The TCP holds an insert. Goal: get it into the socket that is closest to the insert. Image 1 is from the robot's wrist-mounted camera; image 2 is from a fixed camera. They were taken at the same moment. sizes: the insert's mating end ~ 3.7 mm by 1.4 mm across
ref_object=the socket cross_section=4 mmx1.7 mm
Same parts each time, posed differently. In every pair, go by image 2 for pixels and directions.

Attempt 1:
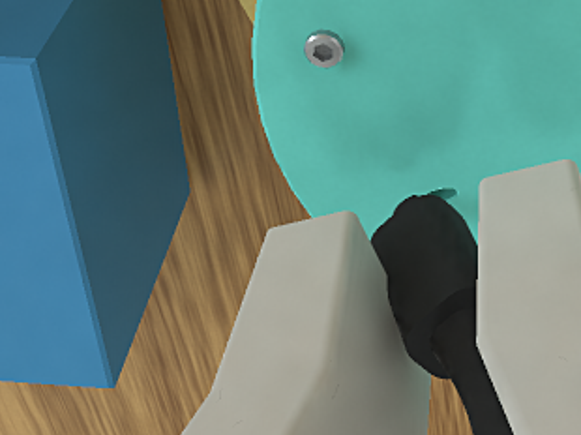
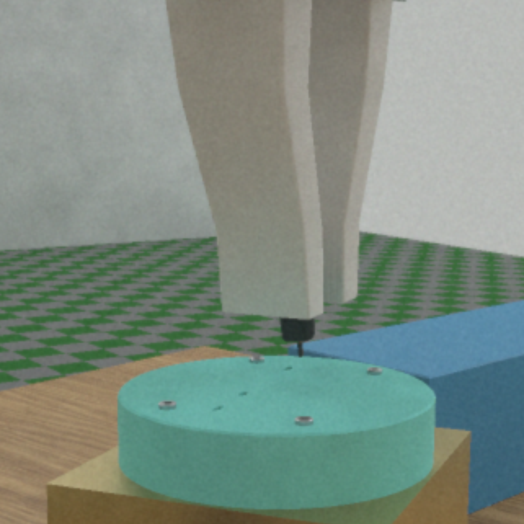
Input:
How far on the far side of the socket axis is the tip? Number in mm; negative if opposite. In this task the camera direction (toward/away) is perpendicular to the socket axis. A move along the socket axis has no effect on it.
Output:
2
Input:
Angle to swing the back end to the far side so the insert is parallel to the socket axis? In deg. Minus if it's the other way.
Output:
19.6
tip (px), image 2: (301, 354)
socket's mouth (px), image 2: (287, 368)
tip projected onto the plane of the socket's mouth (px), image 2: (300, 366)

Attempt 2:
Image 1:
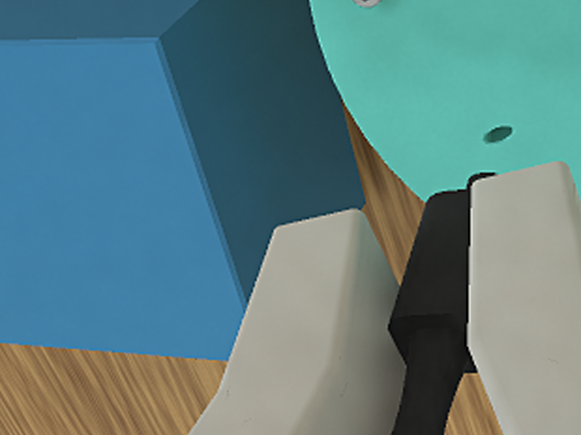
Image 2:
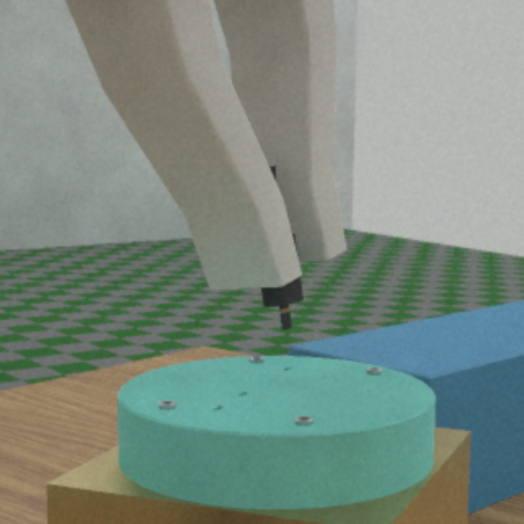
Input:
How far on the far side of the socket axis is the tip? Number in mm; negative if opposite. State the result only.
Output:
-2
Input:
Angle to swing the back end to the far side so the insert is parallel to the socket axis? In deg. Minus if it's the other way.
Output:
-2.8
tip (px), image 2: (287, 329)
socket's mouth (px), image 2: (287, 368)
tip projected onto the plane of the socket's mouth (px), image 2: (286, 370)

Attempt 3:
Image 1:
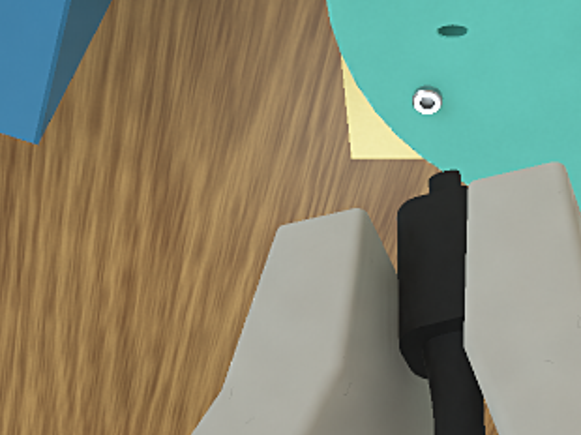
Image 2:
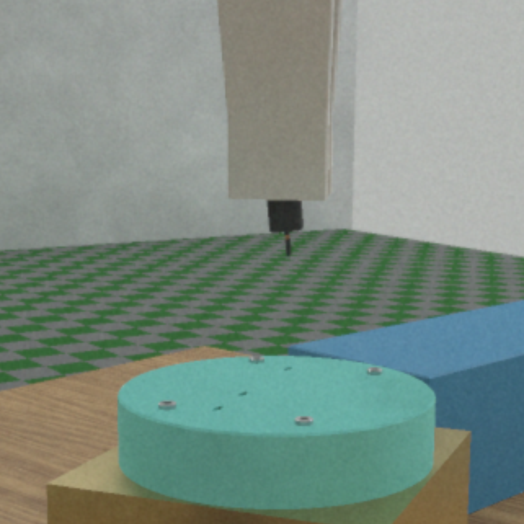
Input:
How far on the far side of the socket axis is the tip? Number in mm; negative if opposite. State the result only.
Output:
0
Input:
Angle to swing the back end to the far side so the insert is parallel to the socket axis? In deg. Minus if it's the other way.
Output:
2.4
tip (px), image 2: (289, 254)
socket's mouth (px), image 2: (287, 368)
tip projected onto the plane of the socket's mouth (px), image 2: (287, 368)

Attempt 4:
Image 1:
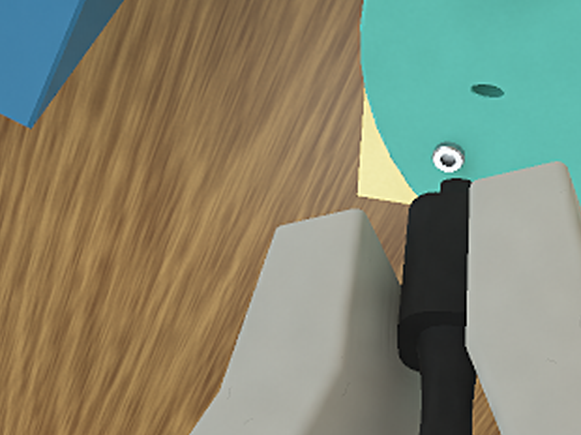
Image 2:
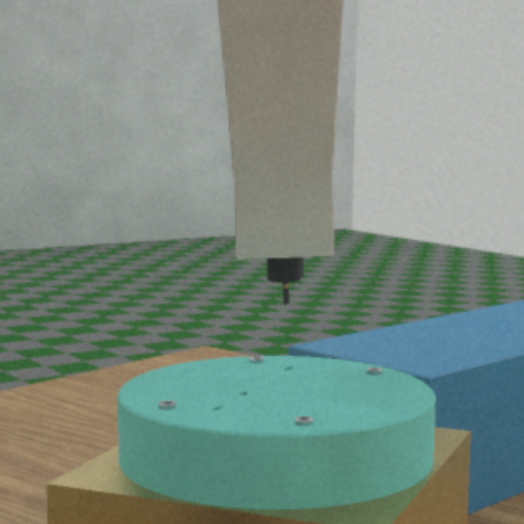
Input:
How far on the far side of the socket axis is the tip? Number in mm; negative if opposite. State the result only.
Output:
2
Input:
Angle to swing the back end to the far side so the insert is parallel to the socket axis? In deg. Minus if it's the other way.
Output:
5.3
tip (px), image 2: (286, 303)
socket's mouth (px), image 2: (287, 368)
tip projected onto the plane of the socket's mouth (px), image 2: (285, 366)

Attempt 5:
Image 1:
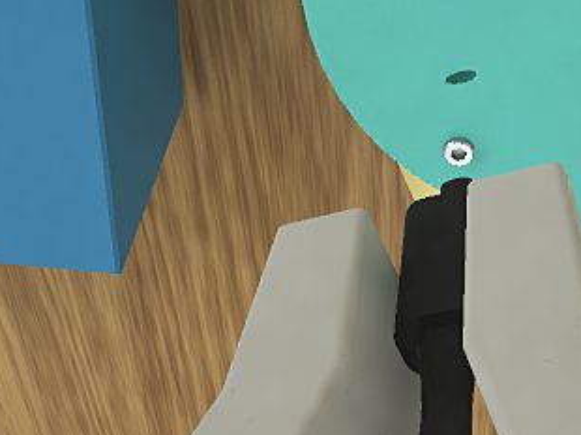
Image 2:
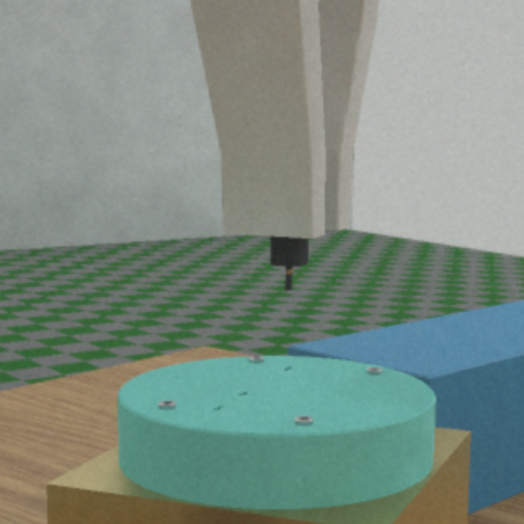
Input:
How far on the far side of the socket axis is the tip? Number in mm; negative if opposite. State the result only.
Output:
0
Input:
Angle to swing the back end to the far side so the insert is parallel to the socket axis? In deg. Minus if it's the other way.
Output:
0.0
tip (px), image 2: (288, 290)
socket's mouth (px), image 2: (287, 368)
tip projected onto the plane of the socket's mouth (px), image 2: (287, 368)
